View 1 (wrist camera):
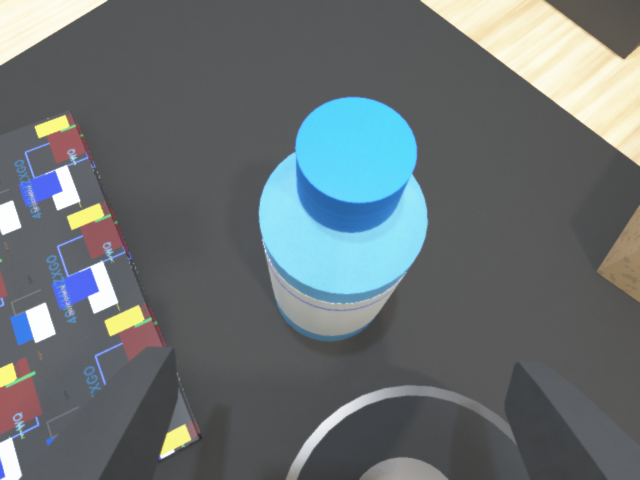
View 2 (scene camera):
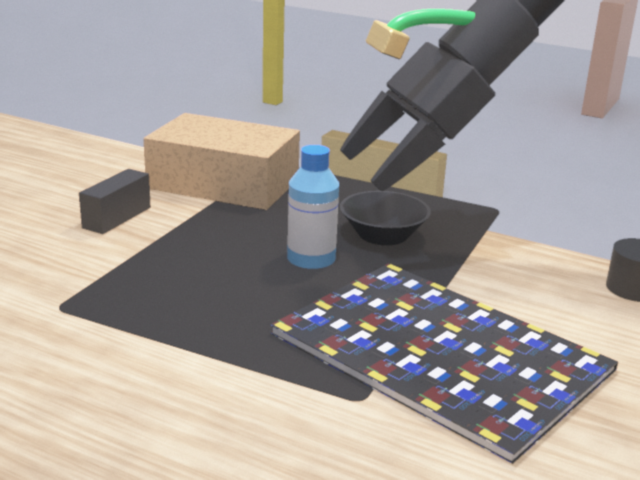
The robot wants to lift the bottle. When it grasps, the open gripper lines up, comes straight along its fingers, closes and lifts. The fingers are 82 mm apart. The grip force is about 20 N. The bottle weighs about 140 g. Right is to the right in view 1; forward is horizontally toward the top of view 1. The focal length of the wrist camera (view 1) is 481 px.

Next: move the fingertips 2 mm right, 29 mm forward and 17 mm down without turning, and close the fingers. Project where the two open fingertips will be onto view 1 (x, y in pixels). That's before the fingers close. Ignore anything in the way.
[208, 278] and [480, 289]

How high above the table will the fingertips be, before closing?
76 mm

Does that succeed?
No.

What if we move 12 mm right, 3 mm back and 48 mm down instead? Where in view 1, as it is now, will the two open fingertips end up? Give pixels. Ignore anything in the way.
[245, 393] and [486, 402]

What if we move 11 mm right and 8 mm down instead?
[225, 373] and [536, 386]
